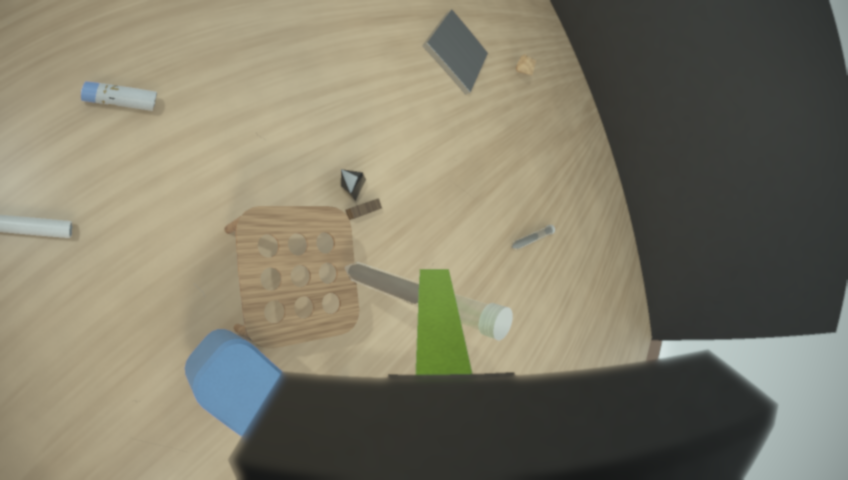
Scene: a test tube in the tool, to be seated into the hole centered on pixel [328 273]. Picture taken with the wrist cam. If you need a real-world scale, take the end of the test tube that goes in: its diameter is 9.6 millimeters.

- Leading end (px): [346, 268]
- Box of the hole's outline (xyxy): [319, 262, 337, 284]
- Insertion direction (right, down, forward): [-0.68, 0.10, 0.73]
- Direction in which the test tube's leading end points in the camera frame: [-0.71, -0.15, 0.69]
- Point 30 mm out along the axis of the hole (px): [361, 271]
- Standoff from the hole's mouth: 1.5 mm
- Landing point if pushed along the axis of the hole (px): [345, 268]
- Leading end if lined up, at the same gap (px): [329, 273]
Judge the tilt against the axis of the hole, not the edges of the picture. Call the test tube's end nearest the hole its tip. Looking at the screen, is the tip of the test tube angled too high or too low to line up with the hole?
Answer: Too high
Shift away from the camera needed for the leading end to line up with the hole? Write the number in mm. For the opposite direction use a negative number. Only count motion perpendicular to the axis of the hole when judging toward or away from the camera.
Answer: -9.7
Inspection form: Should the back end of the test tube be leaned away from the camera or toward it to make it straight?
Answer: The back end should be leaned 3° toward the camera.
